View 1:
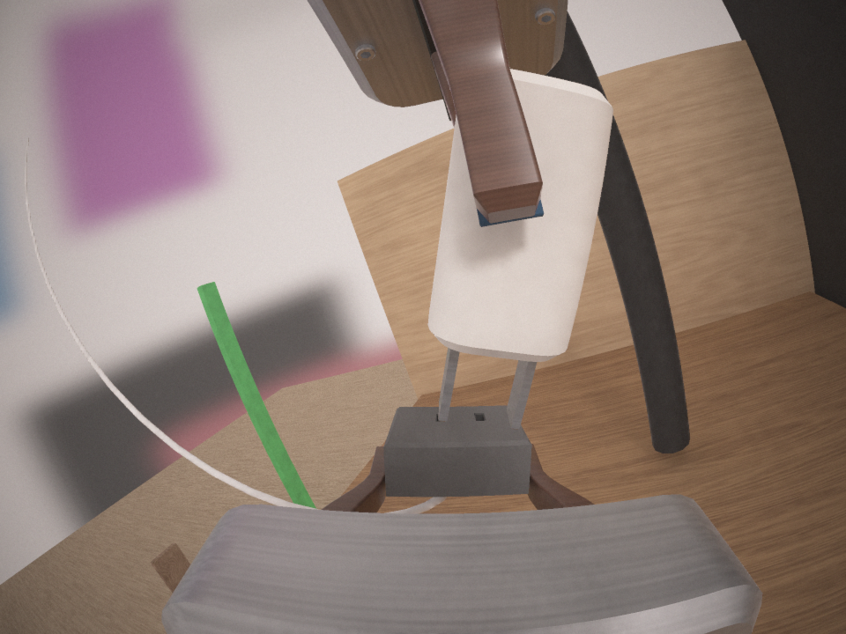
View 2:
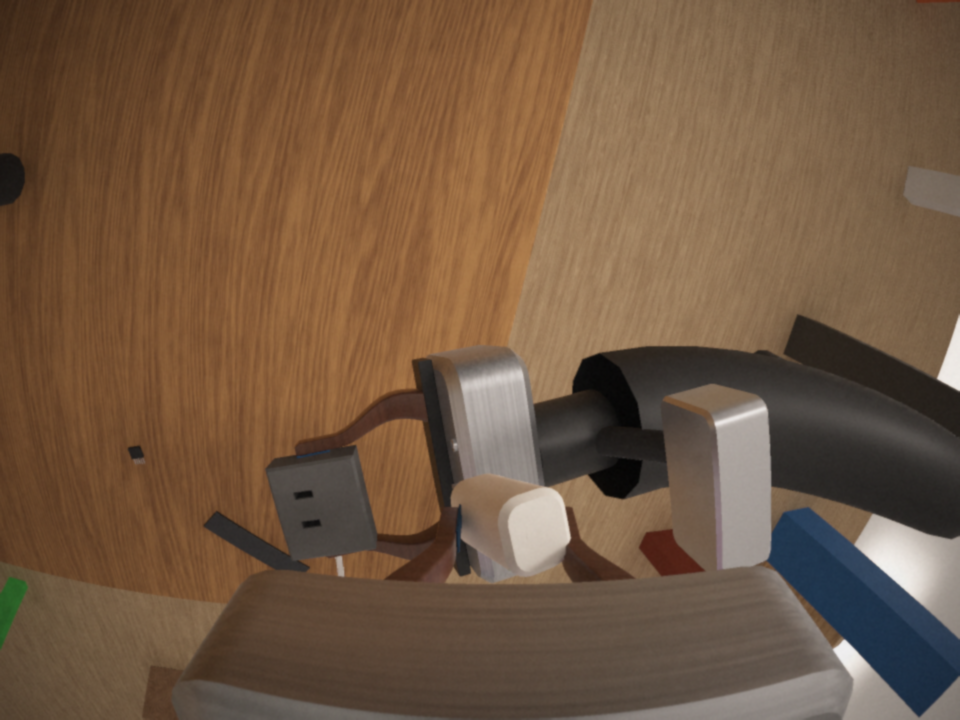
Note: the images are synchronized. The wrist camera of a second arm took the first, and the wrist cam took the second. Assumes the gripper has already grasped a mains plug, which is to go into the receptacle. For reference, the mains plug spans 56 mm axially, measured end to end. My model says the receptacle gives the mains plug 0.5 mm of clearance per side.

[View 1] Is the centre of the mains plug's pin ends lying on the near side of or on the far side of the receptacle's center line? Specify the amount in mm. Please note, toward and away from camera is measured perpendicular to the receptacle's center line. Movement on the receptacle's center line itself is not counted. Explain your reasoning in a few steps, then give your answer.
View 1: tip at (477, 417), receptacle at (460, 417)
View 2: tip at (463, 501), receptacle at (307, 509)
Let g be the gap along the axis, d the offset away from view 1's camera, and s the offset to the right in view 1
s ≈ 4.0 mm
In view 1 it looks 0.0 mm out along the axis: 0.95 g + 0.31 d = 0.0
In view 2 it looks 48.4 mm across the axis (right is positive): -0.83 d - 0.55 s = 48.4
Solving: g = 19.9 mm, d = -61.0 mm
Answer: 61.0 mm to the near side

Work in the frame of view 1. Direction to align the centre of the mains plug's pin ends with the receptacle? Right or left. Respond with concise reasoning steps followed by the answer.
Tip at (477, 417), receptacle at (460, 417)
Gap along the axis ≈ 20.1 mm
Pushed straight in, it lands at (475, 513)
Its miss has a component of 15.4 px right
Scale that way ≈ 3.87 px/mm
Offset = 15.4 / 3.87 = 4.0 mm
Answer: left

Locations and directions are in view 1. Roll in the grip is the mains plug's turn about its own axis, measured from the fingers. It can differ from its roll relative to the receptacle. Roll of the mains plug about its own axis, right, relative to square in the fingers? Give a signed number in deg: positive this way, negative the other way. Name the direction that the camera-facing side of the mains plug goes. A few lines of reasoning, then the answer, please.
Across its tip, its midline runs from (438, 412) to (516, 421)
Square in the fingers, that would run from (439, 407) to (516, 426)
So it's rolled about 13° right
Answer: 13

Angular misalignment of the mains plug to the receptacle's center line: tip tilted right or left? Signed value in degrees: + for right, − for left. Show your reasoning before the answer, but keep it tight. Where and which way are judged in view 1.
Tip at (477, 417)
50 mm back along its center line: (530, 122)
If it were straight, that would be at (473, 134)
The difference has a component of 51.5 px right
At about 6.12 px/mm, that's 51.5 / 6.12 = 8.4 mm
Its back end leans asin(8.4 / 50) = 10° that way, so its tip points left
Answer: -10

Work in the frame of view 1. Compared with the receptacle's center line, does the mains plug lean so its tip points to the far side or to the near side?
far side

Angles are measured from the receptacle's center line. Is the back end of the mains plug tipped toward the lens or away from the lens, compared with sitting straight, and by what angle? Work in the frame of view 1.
Toward the lens, 14°

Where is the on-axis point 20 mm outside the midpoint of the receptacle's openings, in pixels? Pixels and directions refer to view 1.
(460, 357)

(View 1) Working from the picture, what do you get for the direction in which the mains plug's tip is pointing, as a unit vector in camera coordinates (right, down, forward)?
[-0.13, 0.94, 0.33]

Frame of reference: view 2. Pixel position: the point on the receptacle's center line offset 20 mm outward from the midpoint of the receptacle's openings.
(298, 530)

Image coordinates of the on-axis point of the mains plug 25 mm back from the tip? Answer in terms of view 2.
(491, 513)

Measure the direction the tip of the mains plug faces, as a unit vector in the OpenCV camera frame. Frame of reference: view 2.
[-0.37, 0.11, 0.92]

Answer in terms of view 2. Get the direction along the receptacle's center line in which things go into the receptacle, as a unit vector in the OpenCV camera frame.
[-0.16, -0.08, 0.98]

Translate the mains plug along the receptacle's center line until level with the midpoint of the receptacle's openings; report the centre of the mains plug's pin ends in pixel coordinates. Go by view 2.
(457, 482)
